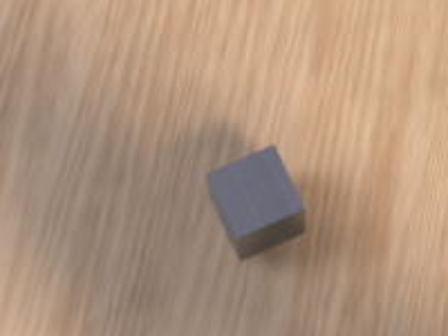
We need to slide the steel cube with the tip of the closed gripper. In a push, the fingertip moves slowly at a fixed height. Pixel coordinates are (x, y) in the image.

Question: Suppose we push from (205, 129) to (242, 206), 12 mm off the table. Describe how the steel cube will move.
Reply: It slides, and turns counterclockwise by about 40° (seen from above).
